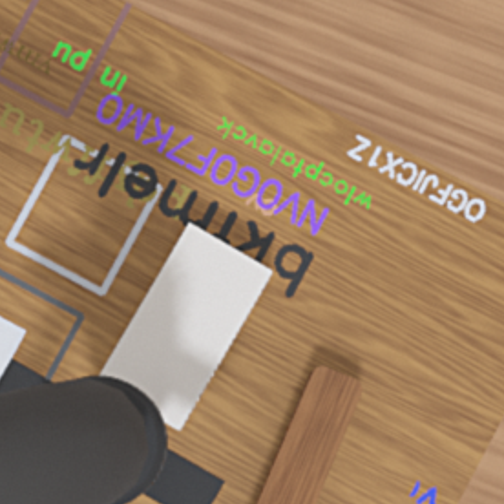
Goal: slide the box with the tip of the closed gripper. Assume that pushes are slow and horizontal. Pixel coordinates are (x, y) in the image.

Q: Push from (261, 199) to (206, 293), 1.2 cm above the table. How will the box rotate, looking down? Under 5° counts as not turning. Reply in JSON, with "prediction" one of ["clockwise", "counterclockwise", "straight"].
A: {"prediction": "straight"}
